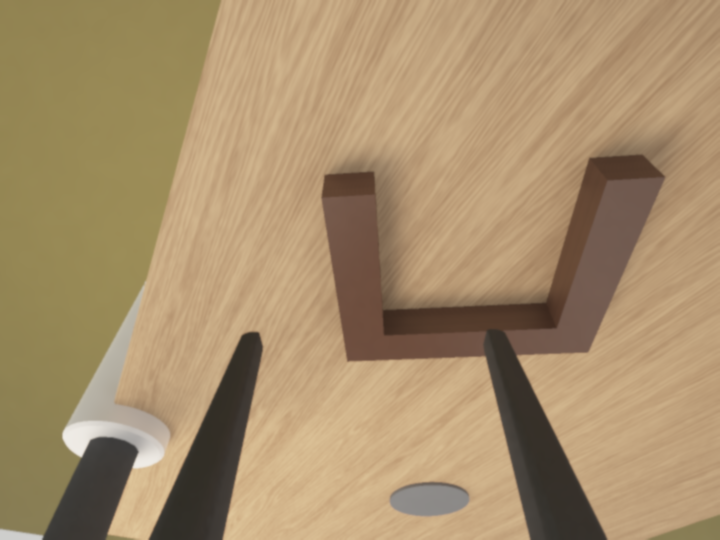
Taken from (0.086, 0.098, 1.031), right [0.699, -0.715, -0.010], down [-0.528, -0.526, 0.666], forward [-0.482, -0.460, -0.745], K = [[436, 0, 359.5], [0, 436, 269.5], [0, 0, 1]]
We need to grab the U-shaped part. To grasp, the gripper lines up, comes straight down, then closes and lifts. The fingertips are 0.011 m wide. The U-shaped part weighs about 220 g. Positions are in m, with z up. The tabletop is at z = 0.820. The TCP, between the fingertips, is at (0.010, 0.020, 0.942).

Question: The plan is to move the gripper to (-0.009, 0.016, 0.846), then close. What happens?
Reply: The fingers miss it, and close on air.

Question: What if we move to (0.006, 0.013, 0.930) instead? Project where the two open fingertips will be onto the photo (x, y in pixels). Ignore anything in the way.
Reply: (274, 327) and (477, 325)

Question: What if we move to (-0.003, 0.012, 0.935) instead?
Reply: (261, 348) and (461, 346)

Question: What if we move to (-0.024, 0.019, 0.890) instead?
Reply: (237, 283) and (395, 281)

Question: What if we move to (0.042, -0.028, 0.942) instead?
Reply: (433, 361) and (648, 359)

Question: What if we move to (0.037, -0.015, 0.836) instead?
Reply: (385, 183) and (526, 181)

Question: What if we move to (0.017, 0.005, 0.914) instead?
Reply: (316, 289) and (506, 287)

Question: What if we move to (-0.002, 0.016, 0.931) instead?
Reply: (253, 334) and (453, 332)

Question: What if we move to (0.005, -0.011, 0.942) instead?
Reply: (322, 385) and (522, 384)
